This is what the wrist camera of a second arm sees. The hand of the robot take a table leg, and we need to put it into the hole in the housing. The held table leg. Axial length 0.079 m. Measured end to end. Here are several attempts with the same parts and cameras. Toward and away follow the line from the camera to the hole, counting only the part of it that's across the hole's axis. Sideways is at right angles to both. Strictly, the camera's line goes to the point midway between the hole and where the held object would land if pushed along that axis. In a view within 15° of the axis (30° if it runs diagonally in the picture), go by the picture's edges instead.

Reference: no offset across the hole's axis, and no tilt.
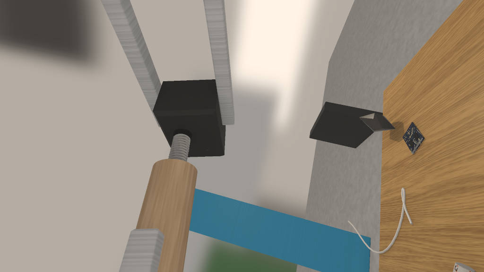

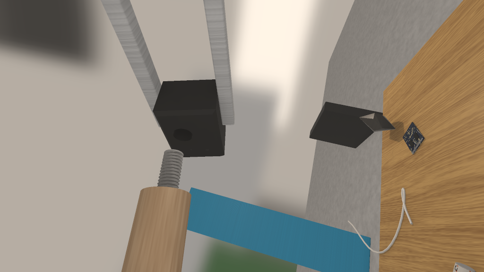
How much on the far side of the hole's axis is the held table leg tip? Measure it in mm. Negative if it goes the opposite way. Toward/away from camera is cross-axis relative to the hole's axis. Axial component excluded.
-6.7
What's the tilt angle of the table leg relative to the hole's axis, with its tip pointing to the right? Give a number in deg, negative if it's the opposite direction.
-2
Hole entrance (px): (182, 135)
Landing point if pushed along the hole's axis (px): (179, 127)

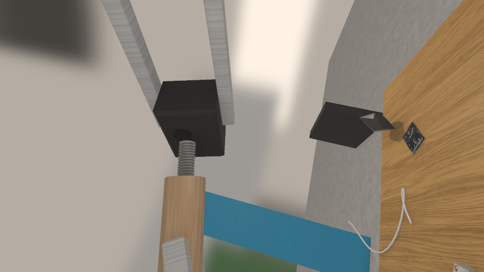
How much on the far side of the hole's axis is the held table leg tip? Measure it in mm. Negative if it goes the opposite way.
+4.0
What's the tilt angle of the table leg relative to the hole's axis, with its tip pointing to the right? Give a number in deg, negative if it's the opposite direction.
-7
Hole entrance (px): (182, 135)
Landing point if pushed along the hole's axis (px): (188, 140)

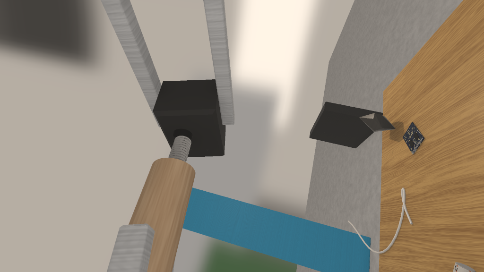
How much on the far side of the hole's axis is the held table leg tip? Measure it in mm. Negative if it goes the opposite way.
+2.7
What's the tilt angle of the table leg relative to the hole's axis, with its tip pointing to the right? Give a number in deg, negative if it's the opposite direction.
+5
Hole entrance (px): (182, 135)
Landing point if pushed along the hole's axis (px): (183, 138)

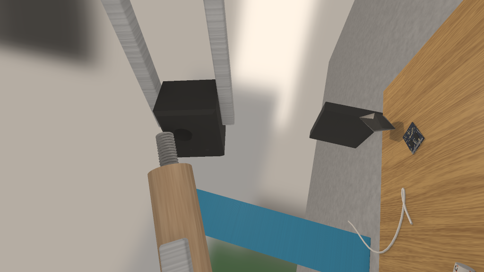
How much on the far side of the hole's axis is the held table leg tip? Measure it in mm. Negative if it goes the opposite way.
-0.1
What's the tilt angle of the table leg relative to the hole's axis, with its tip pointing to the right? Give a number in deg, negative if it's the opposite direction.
-21
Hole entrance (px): (182, 135)
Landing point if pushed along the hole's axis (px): (165, 131)

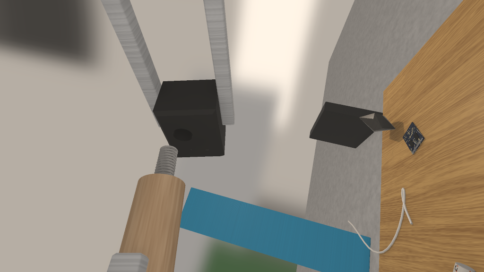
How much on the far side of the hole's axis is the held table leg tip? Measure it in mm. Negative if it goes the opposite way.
+2.5
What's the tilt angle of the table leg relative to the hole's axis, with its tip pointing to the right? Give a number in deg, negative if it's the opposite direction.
-2
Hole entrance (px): (182, 135)
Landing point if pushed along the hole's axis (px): (172, 135)

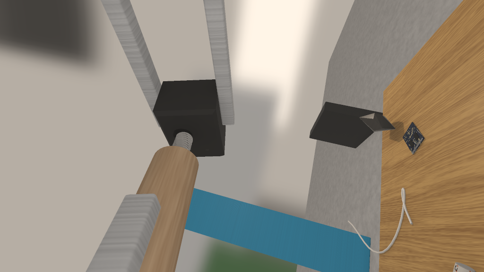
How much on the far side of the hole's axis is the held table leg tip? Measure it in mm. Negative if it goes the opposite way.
-0.5
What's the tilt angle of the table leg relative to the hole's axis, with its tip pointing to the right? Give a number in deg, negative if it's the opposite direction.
+5
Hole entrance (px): (182, 135)
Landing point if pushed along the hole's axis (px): (185, 135)

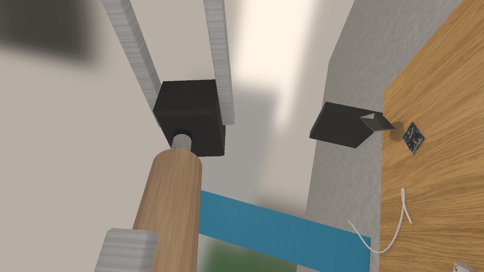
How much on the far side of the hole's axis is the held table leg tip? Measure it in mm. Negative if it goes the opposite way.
-5.5
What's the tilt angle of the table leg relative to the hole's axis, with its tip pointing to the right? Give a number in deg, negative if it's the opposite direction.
-1
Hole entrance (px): (182, 135)
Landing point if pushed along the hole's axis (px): (184, 129)
